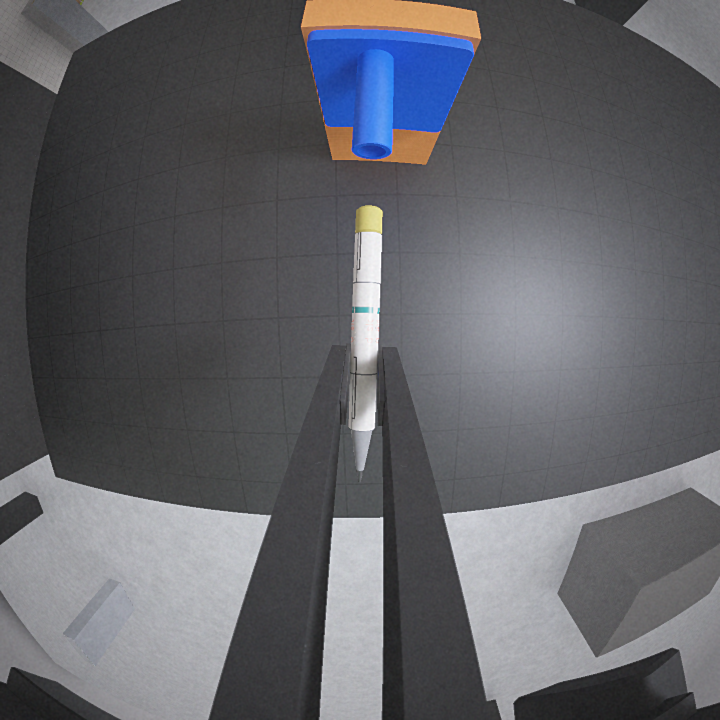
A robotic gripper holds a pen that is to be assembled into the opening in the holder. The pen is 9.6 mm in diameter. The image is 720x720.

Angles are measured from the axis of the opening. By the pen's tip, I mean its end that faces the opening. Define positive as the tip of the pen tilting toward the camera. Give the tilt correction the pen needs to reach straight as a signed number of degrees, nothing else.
3
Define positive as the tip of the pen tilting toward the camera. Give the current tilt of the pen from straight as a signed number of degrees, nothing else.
-3
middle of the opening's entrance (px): (371, 151)
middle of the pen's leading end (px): (369, 209)
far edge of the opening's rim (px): (371, 157)
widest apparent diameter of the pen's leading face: 21 px
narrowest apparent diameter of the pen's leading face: 7 px
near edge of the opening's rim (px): (372, 145)
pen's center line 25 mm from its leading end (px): (367, 274)
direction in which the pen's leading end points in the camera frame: [0.04, -0.99, -0.10]
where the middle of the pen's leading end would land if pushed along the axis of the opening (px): (371, 152)
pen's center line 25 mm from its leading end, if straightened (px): (366, 275)
